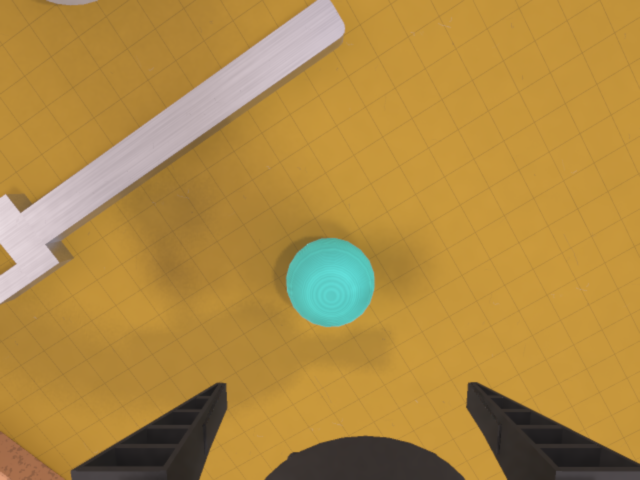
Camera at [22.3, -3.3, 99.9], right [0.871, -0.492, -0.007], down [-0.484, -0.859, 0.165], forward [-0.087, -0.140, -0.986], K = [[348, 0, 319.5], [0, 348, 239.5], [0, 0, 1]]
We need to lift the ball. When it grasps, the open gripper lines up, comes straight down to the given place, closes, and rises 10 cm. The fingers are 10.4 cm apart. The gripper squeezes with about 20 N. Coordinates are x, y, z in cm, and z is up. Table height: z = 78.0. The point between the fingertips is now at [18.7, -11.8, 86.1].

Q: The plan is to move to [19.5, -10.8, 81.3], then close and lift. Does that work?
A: No

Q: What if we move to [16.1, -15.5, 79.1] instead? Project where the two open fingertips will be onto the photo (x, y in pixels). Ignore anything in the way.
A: [251, 393] and [411, 393]

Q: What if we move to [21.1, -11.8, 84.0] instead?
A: [279, 347] and [492, 347]
